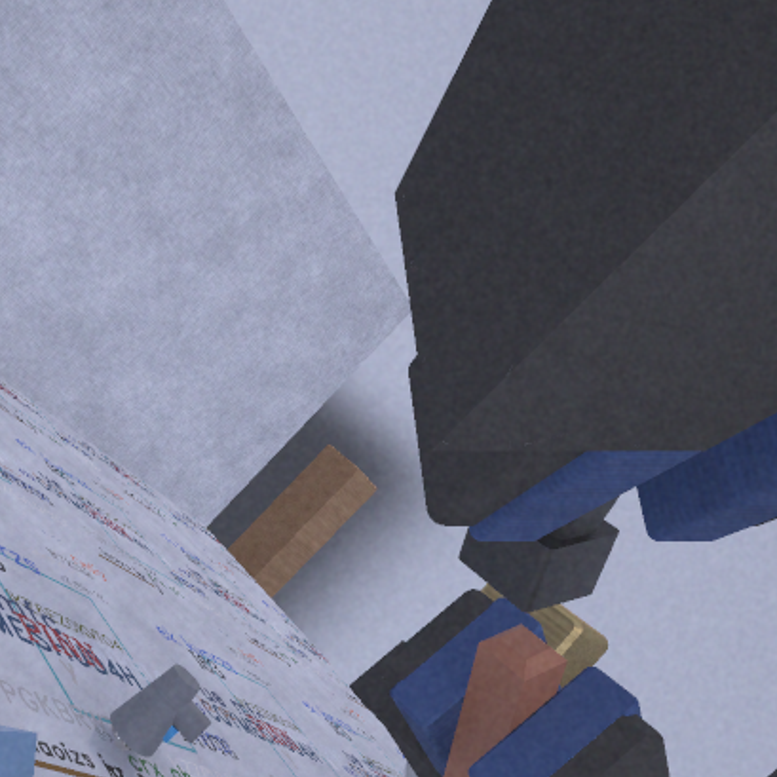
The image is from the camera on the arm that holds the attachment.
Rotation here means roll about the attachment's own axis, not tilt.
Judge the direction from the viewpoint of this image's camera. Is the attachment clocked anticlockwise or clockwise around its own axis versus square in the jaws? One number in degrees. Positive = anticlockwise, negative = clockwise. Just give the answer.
23
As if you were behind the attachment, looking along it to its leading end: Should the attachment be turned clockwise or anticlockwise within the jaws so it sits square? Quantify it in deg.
Clockwise, 23 degrees
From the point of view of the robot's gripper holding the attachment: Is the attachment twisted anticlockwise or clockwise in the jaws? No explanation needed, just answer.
Anticlockwise
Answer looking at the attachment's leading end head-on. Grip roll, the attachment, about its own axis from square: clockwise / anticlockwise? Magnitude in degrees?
Clockwise, 23 degrees
